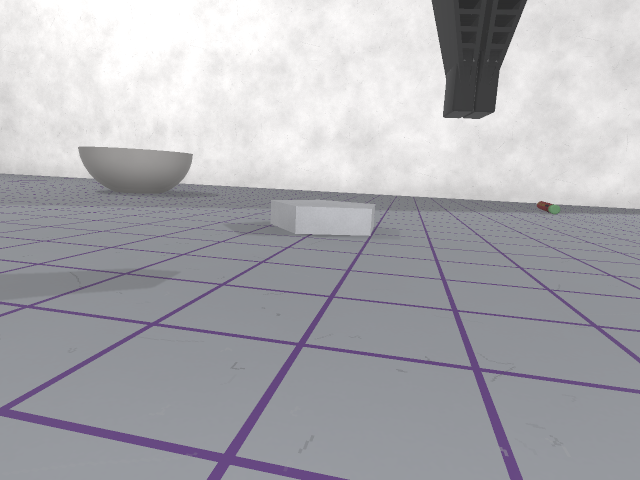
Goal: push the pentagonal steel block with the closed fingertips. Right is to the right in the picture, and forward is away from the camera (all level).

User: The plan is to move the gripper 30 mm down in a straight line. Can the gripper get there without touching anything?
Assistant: Yes.
